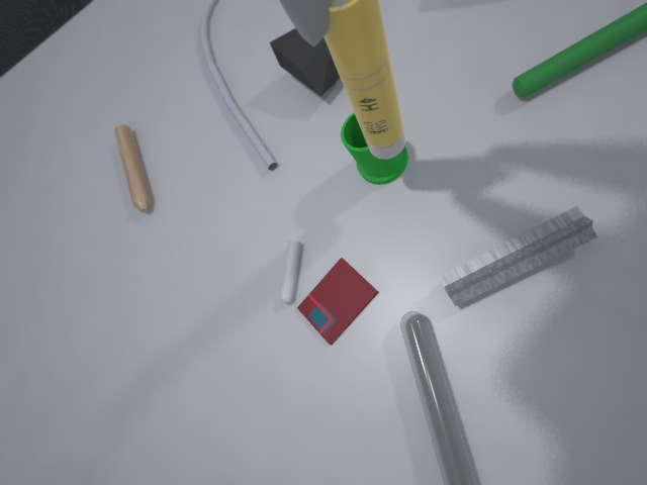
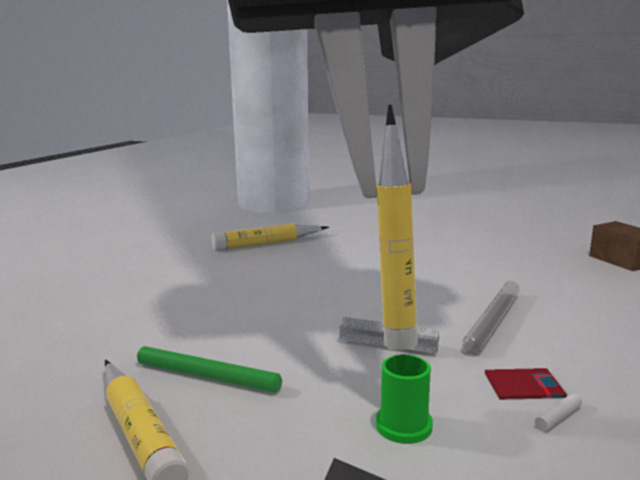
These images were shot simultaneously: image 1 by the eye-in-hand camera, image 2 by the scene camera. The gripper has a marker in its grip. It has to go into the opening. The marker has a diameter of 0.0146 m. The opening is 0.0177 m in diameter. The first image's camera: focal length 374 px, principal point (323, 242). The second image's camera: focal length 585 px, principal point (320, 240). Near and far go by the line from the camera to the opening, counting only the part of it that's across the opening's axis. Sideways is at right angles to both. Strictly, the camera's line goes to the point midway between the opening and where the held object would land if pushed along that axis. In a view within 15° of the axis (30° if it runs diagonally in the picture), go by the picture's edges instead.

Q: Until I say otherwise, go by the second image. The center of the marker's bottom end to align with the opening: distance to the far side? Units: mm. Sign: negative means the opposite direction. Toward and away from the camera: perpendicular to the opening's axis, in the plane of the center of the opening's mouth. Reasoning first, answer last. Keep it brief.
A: The second image: bottom at (401, 345), opening at (406, 365)
The first image: bottom at (387, 143), opening at (363, 128)
Let g be the gap along the axis, d the offset away from the second image's camera, and s the offset to the right in the second image
s ≈ -2.4 mm
In the second image it looks 8.6 mm out along the axis: 0.87 g + 0.49 d = 8.6
In the first image it looks -9.6 mm out along the axis: 0.6 g - 0.79 d - 0.14 s = -9.6
Solving: g = 2.0 mm, d = 14.1 mm
So: -14.1
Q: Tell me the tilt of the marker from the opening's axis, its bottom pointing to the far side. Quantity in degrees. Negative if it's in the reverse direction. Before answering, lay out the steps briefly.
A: Bottom at (401, 345)
50 mm back along its center line: (395, 235)
If it were straight, that would be at (404, 238)
The difference has a component of 3.4 px to the far side
At about 0.71 px/mm, that's 3.4 / 0.71 = 4.8 mm
Its rear end leans asin(4.8 / 50) = 6° that way, so its bottom points to the near side
So: -6
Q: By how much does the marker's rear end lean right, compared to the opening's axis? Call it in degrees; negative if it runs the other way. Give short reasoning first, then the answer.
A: Bottom at (401, 345)
50 mm back along its center line: (395, 235)
If it were straight, that would be at (404, 238)
The difference has a component of 8.7 px left
At about 2.39 px/mm, that's 8.7 / 2.39 = 3.6 mm
Its rear end leans asin(3.6 / 50) = 4° that way, so its bottom points right
So: -4
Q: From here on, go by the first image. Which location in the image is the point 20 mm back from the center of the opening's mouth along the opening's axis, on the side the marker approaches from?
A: (346, 99)
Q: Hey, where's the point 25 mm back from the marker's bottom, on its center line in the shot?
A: (376, 106)
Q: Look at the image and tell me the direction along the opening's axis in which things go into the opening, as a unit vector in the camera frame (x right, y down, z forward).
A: [0.41, 0.26, 0.87]
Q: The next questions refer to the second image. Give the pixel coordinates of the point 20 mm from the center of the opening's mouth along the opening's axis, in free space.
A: (407, 322)
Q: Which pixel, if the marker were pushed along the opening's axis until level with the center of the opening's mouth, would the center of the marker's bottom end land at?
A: (400, 349)
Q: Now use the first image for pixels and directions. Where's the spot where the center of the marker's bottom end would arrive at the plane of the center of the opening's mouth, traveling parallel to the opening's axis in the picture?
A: (388, 145)
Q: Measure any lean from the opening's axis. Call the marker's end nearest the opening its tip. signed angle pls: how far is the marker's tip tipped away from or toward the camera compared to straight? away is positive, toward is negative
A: +5°
